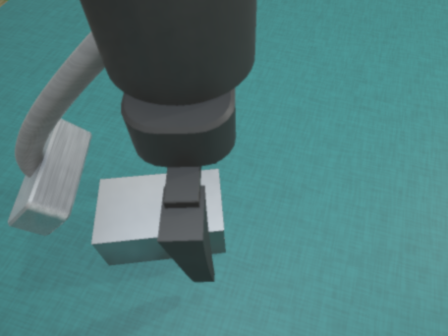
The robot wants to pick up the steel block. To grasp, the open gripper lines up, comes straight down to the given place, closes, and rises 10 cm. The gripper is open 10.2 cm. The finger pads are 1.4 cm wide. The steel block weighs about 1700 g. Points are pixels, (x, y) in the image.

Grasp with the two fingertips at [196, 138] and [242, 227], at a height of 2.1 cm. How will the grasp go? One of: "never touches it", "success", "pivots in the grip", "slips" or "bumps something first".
slips
